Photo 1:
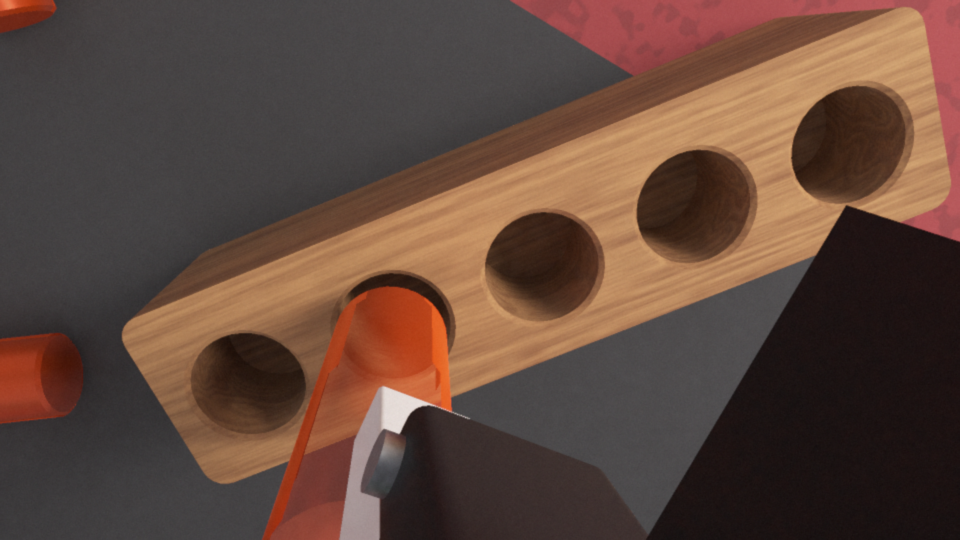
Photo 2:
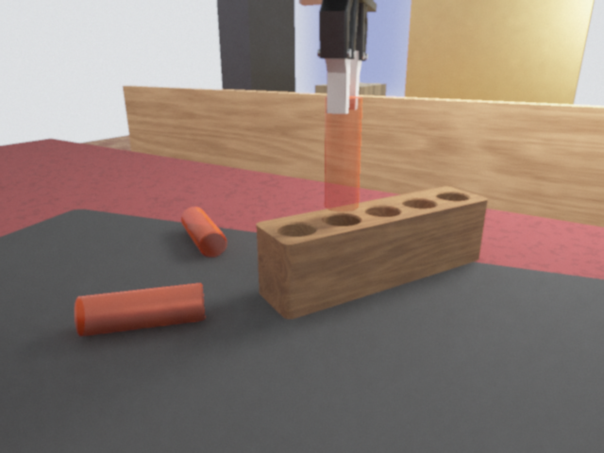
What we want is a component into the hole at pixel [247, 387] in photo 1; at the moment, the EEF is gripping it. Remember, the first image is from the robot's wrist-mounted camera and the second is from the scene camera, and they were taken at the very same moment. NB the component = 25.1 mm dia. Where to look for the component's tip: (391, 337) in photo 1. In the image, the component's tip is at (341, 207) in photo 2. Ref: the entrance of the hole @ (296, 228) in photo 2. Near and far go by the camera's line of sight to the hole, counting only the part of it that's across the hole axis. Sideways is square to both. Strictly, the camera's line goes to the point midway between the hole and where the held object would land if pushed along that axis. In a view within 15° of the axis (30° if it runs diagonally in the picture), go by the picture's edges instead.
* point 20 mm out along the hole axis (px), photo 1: (224, 430)
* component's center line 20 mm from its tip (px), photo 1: (385, 376)
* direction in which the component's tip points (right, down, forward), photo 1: [-0.07, -0.29, 0.95]
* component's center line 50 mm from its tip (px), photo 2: (342, 138)
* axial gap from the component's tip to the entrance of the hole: 0.89 cm
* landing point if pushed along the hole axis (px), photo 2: (341, 218)
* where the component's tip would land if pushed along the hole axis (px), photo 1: (392, 322)
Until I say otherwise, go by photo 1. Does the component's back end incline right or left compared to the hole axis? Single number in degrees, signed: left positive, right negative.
0
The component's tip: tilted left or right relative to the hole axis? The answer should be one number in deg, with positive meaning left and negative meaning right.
0
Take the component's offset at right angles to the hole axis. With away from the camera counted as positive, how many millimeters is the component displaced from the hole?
-27.4 mm
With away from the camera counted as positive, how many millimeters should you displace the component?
27.4 mm
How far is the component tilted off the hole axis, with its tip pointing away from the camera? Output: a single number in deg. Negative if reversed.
1
